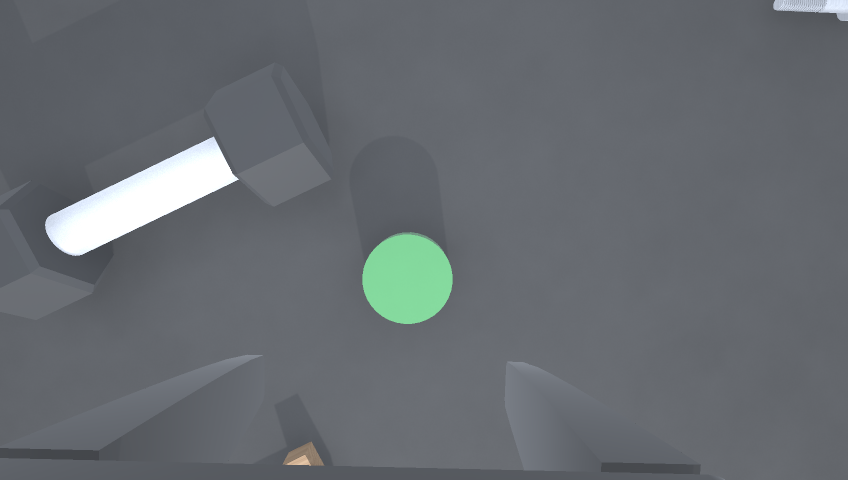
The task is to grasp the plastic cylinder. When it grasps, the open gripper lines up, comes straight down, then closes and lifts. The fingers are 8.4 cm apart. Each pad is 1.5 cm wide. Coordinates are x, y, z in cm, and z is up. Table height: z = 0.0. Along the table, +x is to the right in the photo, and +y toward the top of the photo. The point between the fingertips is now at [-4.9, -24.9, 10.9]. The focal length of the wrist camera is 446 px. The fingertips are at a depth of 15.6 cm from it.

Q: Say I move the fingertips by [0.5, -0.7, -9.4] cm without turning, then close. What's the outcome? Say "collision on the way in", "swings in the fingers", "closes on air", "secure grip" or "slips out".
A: slips out
